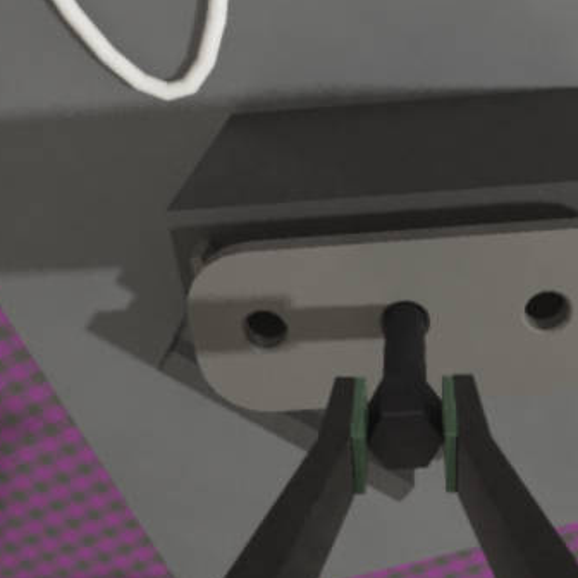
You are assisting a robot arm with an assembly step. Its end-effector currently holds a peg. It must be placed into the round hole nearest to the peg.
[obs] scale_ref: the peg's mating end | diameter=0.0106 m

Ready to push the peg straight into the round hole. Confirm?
Yes. It's lined up and straight, so slide it straight in.
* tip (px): (404, 321)
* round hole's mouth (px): (404, 322)
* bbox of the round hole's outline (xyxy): [382, 302, 426, 341]
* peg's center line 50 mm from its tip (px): (404, 434)

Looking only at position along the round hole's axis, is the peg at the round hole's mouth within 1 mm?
yes
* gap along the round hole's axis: 0 mm
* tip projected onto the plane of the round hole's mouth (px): (404, 320)
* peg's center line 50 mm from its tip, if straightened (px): (405, 434)
